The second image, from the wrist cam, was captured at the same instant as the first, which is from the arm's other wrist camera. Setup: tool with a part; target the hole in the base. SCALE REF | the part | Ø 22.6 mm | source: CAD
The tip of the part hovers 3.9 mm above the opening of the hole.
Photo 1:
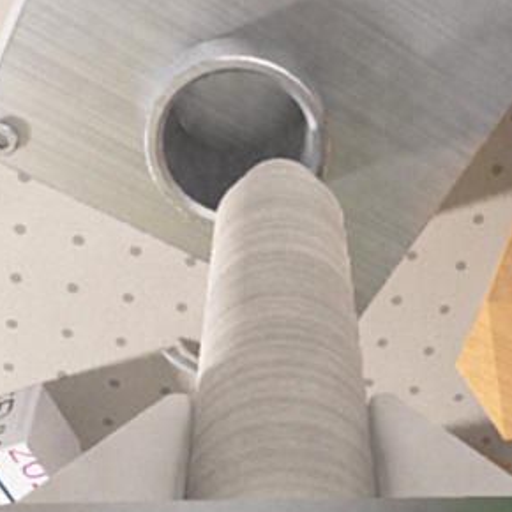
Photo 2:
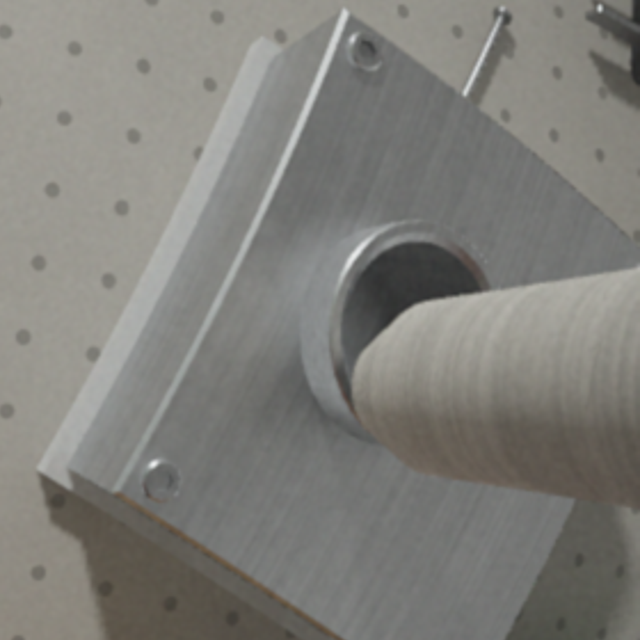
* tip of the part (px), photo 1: (280, 197)
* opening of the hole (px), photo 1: (238, 149)
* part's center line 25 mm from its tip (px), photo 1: (280, 260)
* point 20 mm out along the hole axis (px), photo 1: (239, 196)
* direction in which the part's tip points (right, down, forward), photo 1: [-0.08, -0.60, 0.80]
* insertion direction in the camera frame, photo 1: [-0.12, -0.60, 0.79]
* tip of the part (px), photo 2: (394, 388)
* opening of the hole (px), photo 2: (424, 335)
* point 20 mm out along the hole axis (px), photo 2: (494, 335)
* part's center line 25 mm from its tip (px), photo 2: (484, 388)
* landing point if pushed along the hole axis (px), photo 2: (382, 387)
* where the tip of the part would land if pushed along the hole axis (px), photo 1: (279, 188)

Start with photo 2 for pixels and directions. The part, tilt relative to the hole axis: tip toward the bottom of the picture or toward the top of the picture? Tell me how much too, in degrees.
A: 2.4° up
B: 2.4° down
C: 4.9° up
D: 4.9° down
B

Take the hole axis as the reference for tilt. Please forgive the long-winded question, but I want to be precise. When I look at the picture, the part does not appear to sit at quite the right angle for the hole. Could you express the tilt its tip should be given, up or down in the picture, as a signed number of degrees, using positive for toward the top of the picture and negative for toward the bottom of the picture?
+2.4°

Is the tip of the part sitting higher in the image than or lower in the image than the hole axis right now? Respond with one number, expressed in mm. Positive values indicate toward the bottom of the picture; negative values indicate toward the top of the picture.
8

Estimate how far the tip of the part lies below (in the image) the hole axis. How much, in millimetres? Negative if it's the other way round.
8

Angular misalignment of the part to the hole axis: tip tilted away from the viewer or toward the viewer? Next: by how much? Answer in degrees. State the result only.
0.2° toward

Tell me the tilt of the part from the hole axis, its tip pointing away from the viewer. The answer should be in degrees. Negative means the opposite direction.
-0.2

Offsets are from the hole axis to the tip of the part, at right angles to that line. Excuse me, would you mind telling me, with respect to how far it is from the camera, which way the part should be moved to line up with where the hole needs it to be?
Farther from the camera

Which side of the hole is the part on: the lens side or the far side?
the lens side
